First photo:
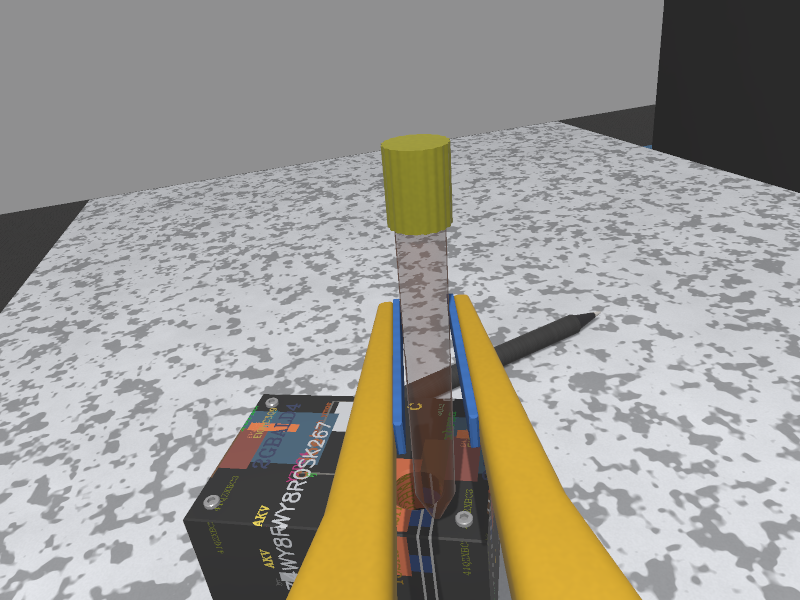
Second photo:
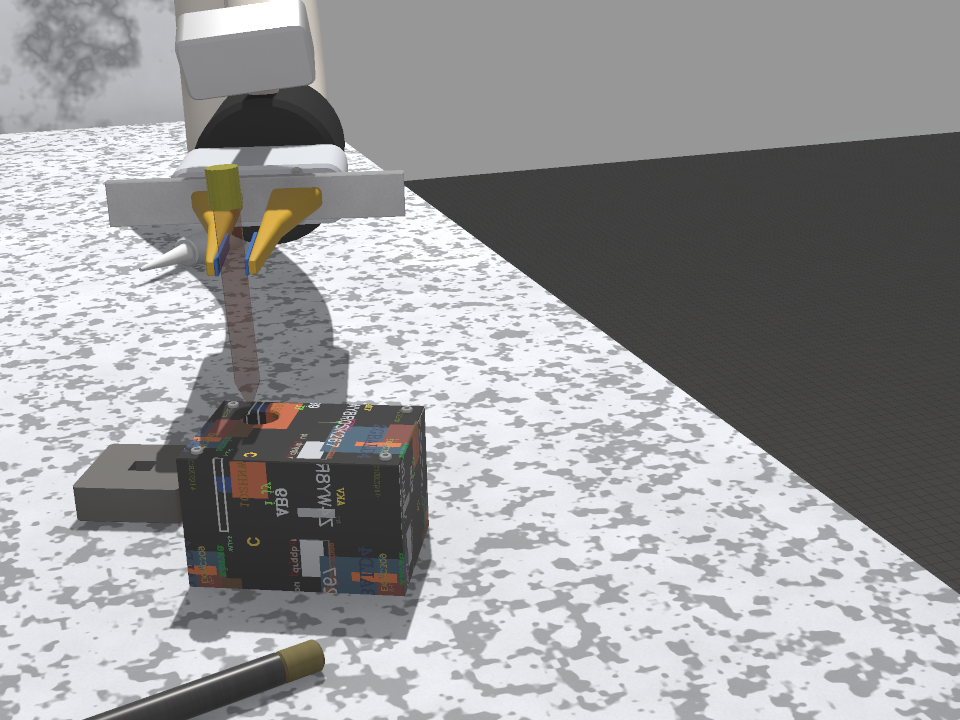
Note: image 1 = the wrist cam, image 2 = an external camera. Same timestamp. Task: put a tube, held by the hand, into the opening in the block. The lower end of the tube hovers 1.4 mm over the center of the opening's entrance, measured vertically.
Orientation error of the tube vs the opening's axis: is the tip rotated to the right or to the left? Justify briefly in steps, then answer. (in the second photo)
Tip at [250, 402]
50 mm back along its center line: [233, 269]
If it were straight, that would be at [238, 269]
The difference has a component of 5.1 px to the left
At about 2.9 px/mm, that's 5.1 / 2.9 = 1.8 mm
Its top leans asin(1.8 / 50) = 2° that way, so its tip points to the right
Answer: right

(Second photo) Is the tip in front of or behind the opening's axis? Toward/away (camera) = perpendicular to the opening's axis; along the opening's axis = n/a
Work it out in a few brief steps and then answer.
The second photo: tip at [250, 402], opening at [260, 416]
The first photo: tip at [436, 515], opening at [416, 488]
Let g be the gap along the axis, d the offset away from the second photo's camera, and s the offset to the right in the second photo
s ≈ -3.2 mm
In the second photo it looks 5.4 mm out along the axis: 0.93 g + 0.37 d = 5.4
In the first photo it looks -6.5 mm out along the axis: 0.71 g - 0.7 d - 0.04 s = -6.5
Solving: g = 1.5 mm, d = 10.9 mm
Answer: behind

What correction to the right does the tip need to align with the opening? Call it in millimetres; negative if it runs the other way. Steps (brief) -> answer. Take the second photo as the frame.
Tip at [250, 402], opening at [260, 416]
Gap along the axis ≈ 1.4 mm
Pushed straight in, it lands at [250, 406]
Its miss has a component of 9.0 px to the left
Scale that way ≈ 2.83 px/mm
Offset = 9.0 / 2.83 = 3.2 mm
Answer: 3.2

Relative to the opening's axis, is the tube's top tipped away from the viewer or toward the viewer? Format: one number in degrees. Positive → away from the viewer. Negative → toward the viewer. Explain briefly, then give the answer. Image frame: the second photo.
If it were straight, the tube would be seen about 69° from end-on
It's seen about 71° from end-on
Its top leans 71 - 69 = 2° away from the viewer, so its tip points toward the viewer
Answer: 2
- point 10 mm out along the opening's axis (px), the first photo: [412, 457]
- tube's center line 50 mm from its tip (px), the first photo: [426, 331]
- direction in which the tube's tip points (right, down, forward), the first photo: [0.07, 0.88, 0.47]
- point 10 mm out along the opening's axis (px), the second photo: [258, 390]
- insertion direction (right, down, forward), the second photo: [0.02, 0.94, 0.34]
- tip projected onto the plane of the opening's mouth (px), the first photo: [437, 519]
